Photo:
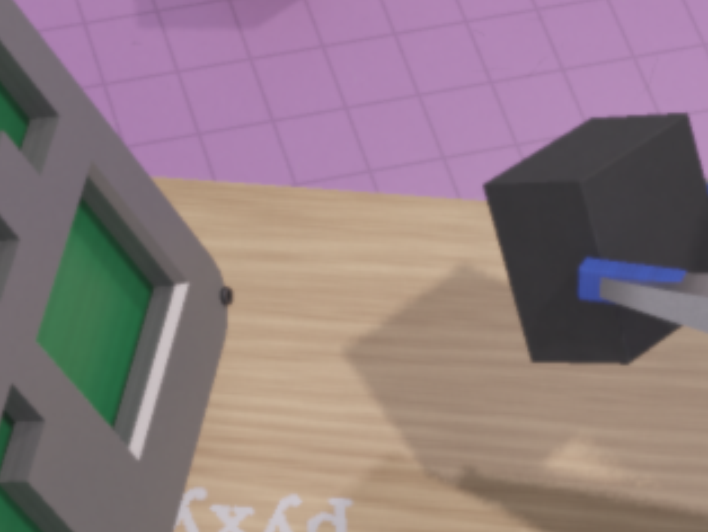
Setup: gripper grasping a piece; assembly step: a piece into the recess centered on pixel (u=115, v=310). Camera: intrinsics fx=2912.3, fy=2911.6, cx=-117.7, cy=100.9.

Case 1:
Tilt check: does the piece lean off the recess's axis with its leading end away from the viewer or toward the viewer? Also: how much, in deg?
away, 14.8°
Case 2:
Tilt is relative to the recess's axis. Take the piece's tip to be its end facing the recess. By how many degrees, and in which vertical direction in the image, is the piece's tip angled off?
2.9° up
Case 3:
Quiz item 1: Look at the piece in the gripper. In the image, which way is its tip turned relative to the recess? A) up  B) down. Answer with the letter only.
A
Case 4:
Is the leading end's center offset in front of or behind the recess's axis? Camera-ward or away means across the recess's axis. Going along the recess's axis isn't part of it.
behind
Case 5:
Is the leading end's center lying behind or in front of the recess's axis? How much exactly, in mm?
behind, 37.9 mm
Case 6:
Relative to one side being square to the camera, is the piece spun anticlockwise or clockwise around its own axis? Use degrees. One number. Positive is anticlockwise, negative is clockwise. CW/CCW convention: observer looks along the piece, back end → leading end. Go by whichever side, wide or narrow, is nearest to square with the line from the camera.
+21.1
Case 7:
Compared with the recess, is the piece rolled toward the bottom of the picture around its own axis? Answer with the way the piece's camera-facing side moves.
no
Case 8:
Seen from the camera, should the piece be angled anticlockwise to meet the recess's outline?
Yes
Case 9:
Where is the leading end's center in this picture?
x=559, y=238
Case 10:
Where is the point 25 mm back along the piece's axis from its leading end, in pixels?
x=655, y=236
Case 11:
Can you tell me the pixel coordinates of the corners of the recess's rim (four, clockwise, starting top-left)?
x=93, y=172, x=182, y=285, x=136, y=448, x=42, y=338
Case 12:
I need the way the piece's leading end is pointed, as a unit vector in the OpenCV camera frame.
[-0.64, 0.05, 0.77]
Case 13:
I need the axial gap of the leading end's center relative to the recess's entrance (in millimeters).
92.2 mm
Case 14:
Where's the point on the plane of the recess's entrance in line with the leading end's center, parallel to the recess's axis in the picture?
x=194, y=266
